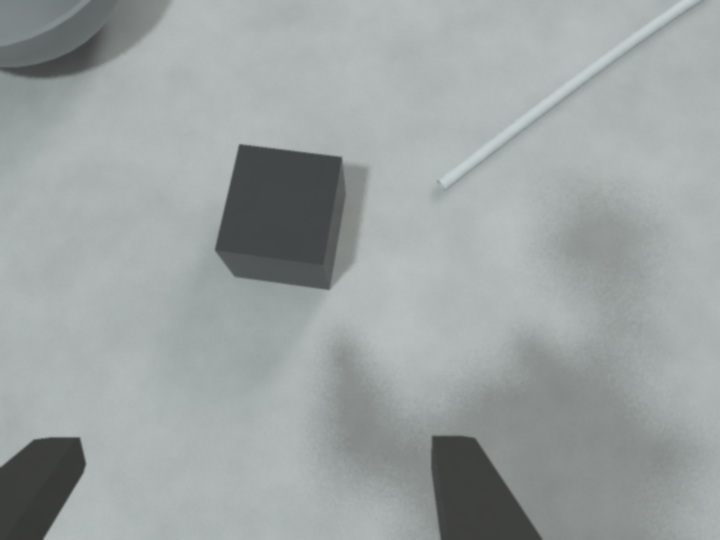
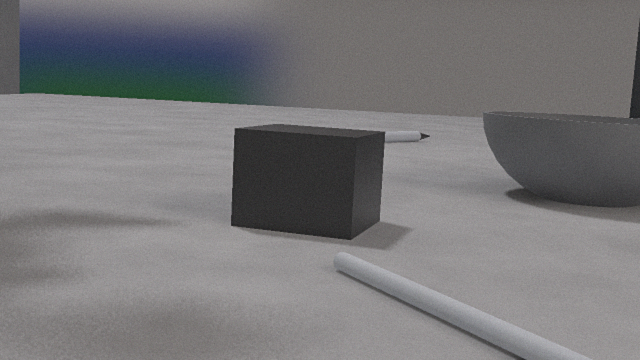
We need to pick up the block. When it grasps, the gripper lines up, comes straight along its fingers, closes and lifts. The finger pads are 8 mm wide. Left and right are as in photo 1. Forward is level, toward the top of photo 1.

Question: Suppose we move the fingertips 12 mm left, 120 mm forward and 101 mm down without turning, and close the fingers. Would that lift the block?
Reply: No

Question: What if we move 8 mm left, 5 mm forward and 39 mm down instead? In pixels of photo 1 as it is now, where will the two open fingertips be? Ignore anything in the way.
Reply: (126, 433) and (383, 432)

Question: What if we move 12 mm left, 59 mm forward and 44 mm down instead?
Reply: (139, 230) and (364, 228)

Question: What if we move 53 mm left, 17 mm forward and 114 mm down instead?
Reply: (87, 407) and (256, 406)

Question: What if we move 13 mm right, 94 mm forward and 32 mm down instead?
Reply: (229, 94) and (456, 91)

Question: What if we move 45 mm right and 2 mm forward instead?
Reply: (337, 440) and (688, 438)
